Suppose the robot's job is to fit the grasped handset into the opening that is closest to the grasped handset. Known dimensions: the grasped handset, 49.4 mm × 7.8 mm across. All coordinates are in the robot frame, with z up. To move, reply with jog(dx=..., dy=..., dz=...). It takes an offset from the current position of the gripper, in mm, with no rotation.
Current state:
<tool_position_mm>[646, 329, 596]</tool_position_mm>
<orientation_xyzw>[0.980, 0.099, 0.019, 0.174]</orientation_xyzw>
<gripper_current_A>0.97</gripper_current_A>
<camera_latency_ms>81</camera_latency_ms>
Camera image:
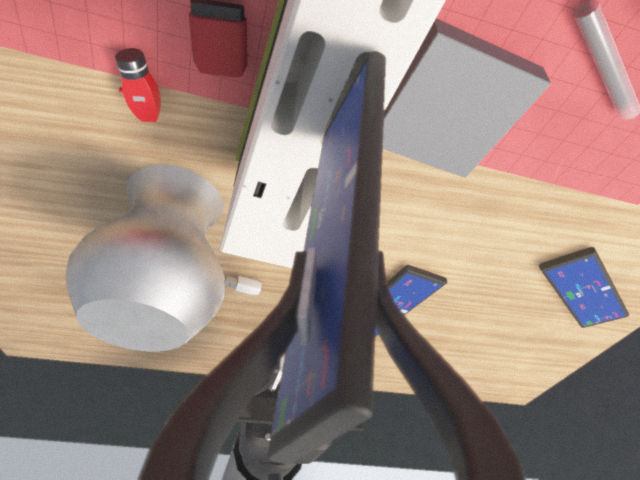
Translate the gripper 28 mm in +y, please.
jog(dx=0, dy=28, dz=0)
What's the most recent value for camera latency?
81 ms
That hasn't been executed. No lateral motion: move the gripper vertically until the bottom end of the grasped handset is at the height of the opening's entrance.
jog(dx=0, dy=0, dz=-2)
